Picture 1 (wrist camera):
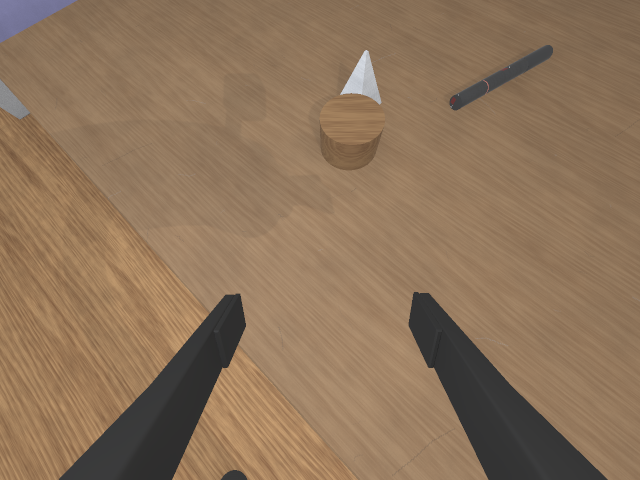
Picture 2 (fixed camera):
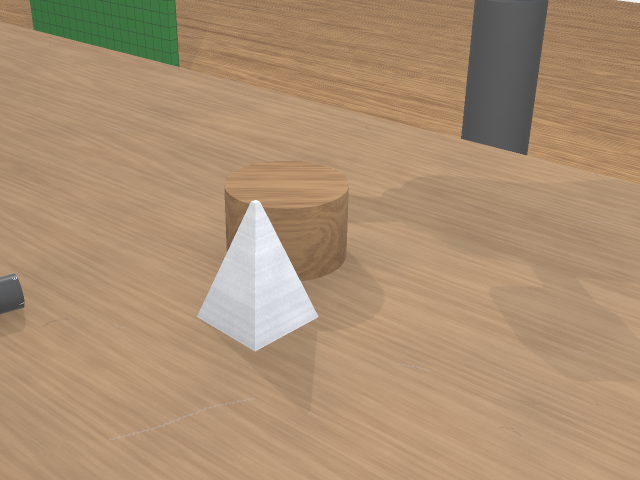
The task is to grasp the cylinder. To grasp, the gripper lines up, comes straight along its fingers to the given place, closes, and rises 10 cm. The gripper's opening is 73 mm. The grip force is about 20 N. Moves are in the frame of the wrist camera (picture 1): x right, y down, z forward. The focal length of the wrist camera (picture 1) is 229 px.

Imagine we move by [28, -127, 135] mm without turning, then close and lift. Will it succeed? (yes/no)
yes
